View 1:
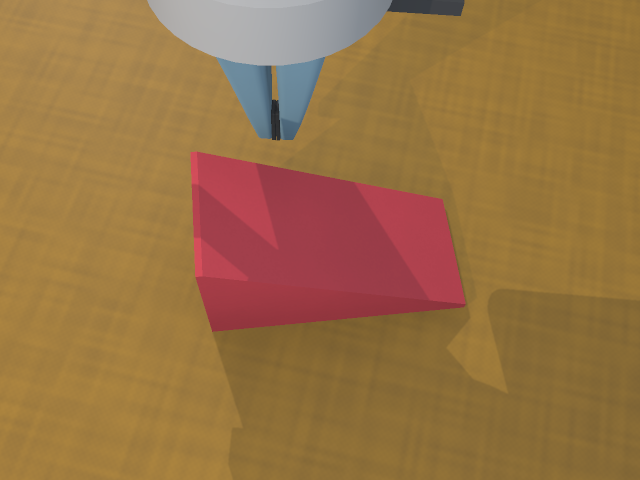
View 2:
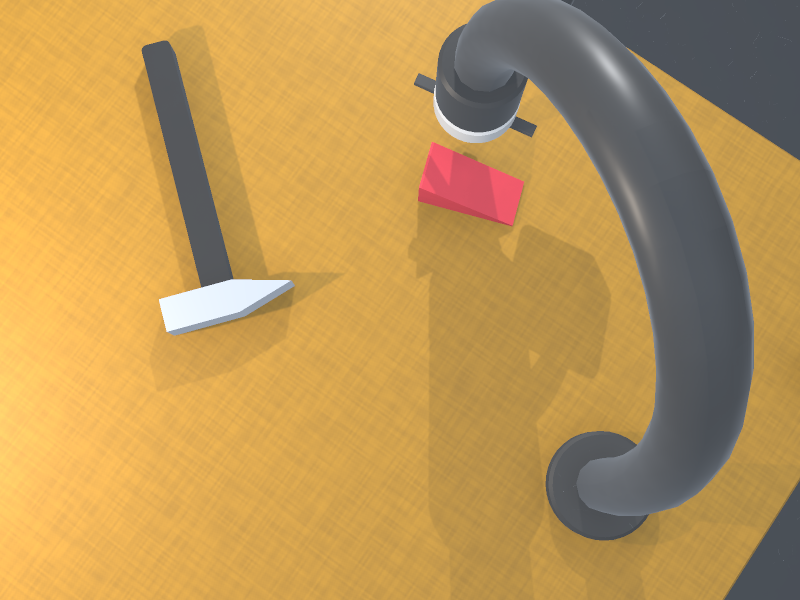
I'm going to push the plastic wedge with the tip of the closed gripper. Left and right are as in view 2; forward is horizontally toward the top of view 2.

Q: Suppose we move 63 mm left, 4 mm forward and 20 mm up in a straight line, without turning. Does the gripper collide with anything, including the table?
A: No.
